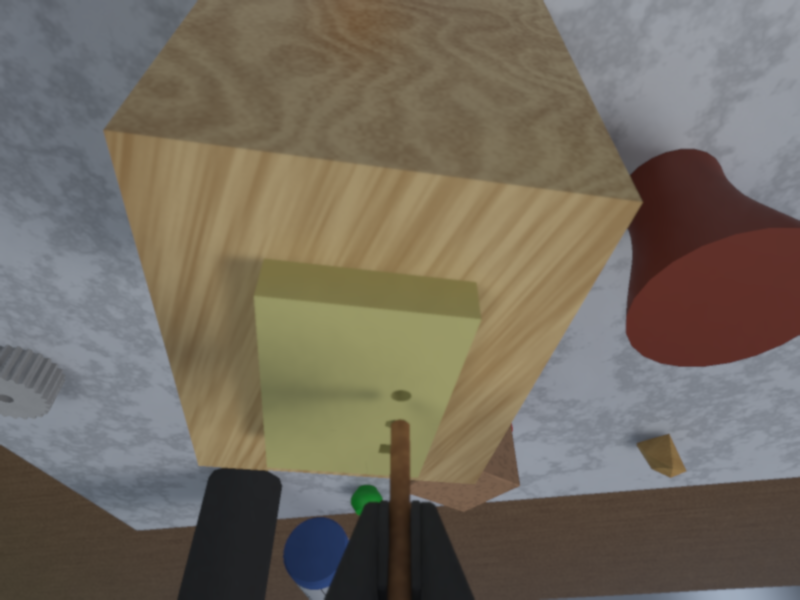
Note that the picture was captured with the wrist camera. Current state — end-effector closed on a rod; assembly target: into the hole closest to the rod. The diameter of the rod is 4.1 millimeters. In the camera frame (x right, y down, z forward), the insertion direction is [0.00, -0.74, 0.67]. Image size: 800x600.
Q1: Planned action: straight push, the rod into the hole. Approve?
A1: Yes. It's lined up and straight, so push it straight in.

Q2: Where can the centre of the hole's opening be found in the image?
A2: (401, 395)

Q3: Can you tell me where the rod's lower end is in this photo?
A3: (400, 422)

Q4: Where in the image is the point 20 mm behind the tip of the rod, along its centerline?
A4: (399, 517)

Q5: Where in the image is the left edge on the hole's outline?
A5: (390, 395)

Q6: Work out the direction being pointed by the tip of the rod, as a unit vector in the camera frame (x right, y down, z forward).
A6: [0.00, -0.74, 0.67]

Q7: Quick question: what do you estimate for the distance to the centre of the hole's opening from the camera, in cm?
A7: 11.9 cm

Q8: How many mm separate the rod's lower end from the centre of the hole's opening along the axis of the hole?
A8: 6.6 mm

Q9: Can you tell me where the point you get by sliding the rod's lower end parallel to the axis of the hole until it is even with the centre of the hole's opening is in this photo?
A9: (400, 395)

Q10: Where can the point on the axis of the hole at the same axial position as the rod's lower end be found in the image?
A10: (400, 422)

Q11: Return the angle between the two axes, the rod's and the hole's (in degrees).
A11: 0°
